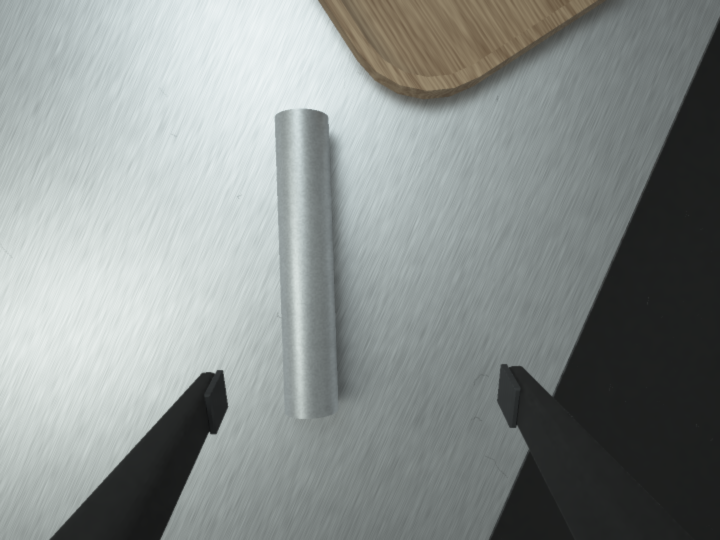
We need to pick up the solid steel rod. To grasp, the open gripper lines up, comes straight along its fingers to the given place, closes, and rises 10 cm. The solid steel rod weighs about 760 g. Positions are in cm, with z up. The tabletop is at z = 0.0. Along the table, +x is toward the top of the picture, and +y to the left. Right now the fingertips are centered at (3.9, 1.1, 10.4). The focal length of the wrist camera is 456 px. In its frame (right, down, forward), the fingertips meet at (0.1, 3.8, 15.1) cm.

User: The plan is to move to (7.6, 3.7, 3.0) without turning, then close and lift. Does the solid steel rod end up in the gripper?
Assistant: No.

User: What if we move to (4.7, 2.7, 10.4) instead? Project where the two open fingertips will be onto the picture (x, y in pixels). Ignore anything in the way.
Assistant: (176, 363) and (448, 358)

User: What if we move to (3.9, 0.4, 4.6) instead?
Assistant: (278, 355) and (475, 351)
